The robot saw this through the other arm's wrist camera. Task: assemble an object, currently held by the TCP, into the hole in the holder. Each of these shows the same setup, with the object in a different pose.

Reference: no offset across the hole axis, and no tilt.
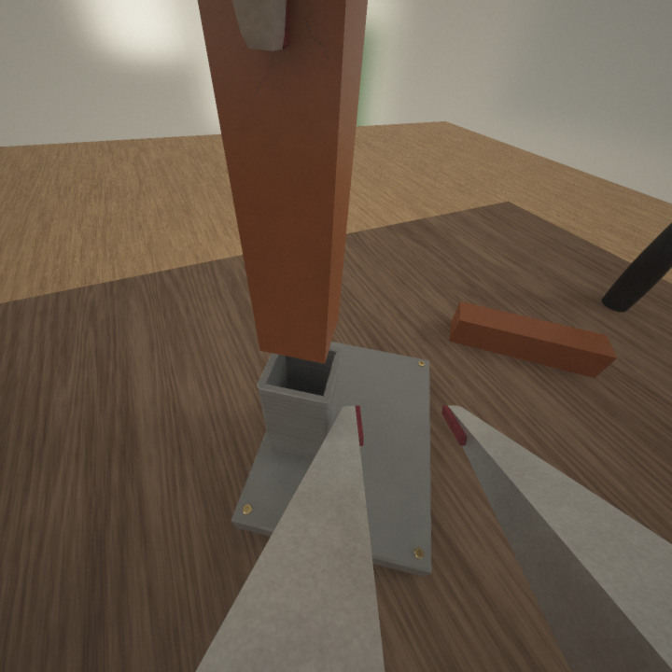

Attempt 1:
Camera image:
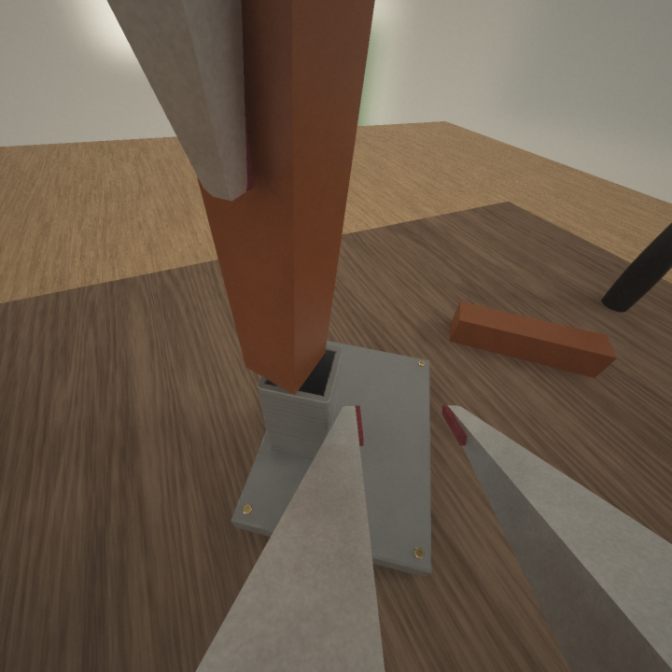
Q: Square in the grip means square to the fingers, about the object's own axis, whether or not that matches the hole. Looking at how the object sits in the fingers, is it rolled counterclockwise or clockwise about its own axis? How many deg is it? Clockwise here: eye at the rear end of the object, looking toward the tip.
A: 8 degrees clockwise

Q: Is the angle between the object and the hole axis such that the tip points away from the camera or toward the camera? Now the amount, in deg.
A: 8 degrees away

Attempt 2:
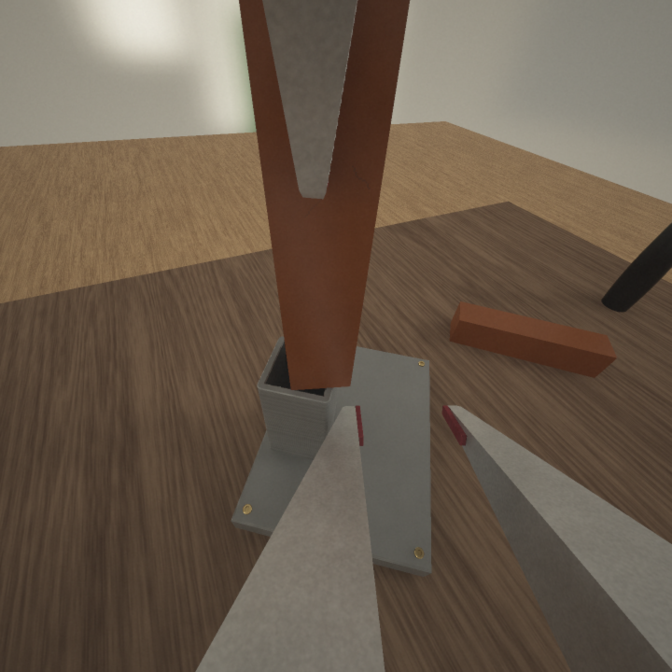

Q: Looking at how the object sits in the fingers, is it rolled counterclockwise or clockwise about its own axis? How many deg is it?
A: 9 degrees counterclockwise

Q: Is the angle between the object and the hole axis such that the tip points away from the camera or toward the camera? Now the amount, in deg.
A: 4 degrees away

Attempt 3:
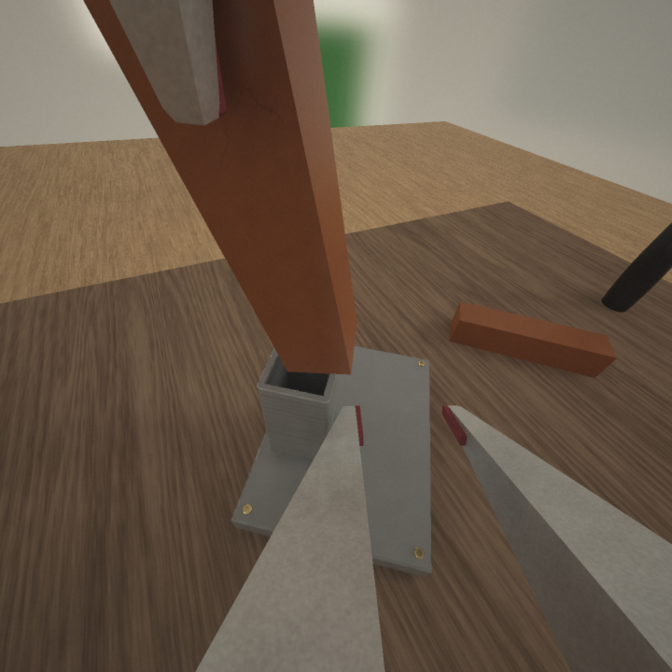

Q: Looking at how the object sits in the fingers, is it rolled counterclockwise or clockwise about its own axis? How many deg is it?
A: 1 degree clockwise

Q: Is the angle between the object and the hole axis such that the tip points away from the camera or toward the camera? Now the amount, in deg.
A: 8 degrees away

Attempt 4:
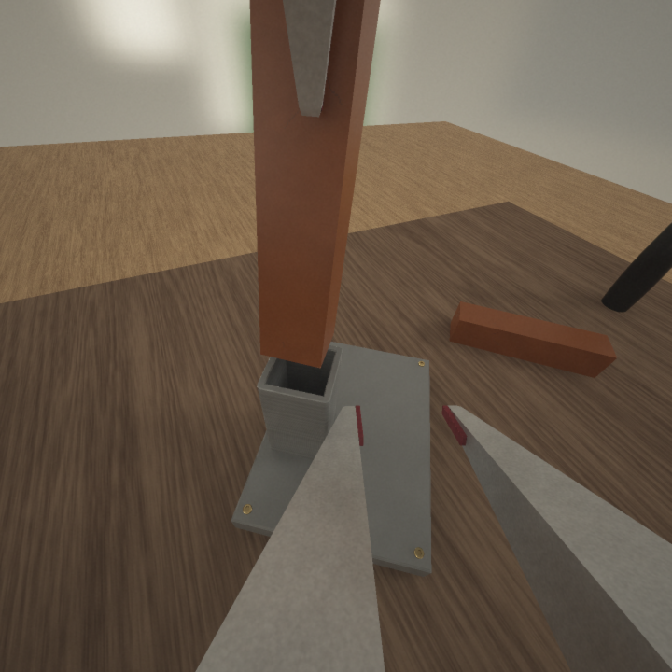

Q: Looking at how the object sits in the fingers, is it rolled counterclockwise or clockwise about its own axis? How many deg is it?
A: 11 degrees clockwise

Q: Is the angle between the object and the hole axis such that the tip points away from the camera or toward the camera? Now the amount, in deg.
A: 10 degrees toward

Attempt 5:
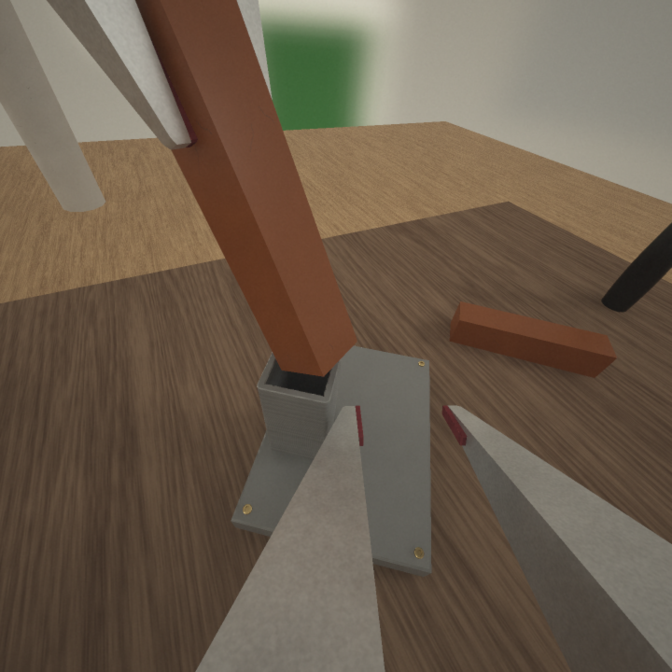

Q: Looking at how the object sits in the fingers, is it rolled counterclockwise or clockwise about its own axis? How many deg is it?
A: 1 degree clockwise

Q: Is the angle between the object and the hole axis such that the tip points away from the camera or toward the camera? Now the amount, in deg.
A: 22 degrees toward

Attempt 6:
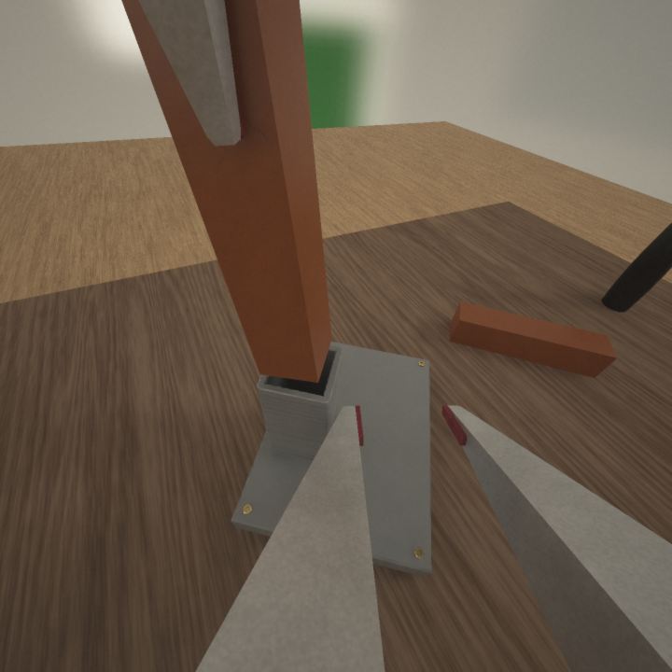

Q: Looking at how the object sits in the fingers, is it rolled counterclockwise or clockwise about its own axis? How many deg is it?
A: 10 degrees clockwise

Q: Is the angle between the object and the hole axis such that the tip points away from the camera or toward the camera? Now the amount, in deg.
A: 3 degrees toward

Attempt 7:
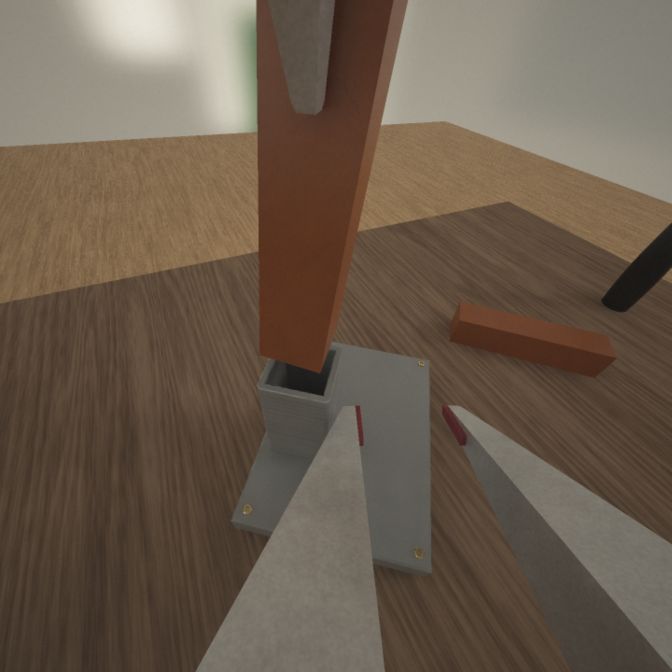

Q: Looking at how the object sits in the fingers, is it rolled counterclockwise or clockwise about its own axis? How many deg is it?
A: 0 degrees

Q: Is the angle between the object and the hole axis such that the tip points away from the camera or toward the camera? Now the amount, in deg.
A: 3 degrees toward
